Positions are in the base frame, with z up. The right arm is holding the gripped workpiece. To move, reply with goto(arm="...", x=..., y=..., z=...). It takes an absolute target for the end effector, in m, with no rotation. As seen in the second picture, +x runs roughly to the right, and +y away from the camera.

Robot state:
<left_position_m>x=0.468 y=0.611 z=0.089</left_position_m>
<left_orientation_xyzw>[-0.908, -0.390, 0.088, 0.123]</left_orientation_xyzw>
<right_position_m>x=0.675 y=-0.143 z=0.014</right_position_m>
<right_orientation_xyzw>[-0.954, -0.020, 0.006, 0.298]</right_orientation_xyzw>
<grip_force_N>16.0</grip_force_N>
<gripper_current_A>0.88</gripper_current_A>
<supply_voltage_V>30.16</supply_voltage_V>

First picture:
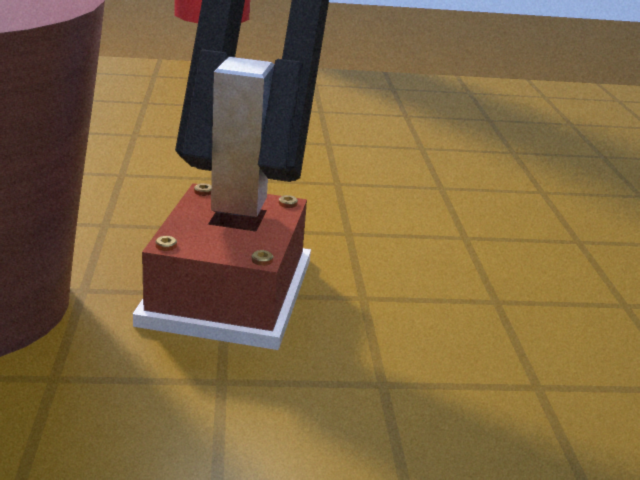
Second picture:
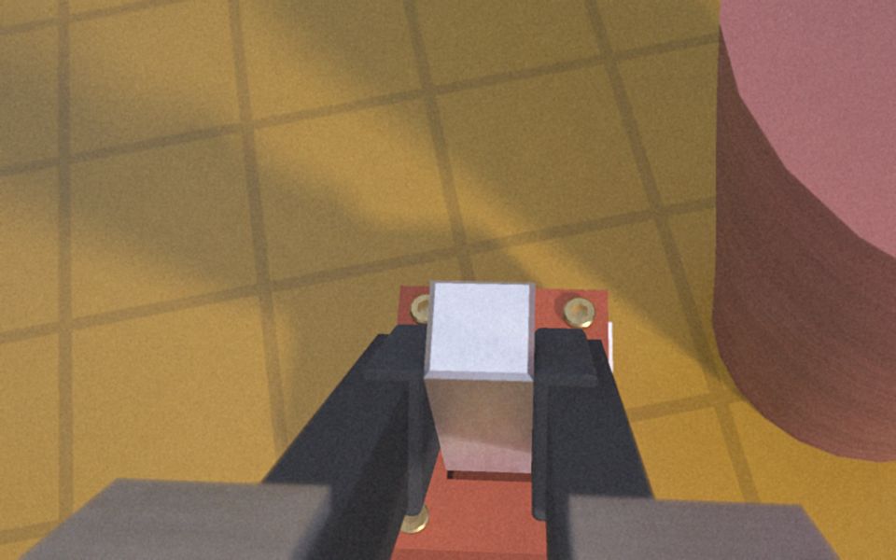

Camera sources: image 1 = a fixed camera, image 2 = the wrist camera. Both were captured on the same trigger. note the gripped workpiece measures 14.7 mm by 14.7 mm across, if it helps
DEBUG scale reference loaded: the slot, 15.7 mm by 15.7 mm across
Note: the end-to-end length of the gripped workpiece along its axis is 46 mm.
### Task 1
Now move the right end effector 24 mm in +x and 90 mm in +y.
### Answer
goto(arm="right", x=0.699, y=-0.053, z=0.014)

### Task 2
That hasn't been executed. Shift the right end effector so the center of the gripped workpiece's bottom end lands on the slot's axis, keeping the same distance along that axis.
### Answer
goto(arm="right", x=0.675, y=-0.143, z=0.014)
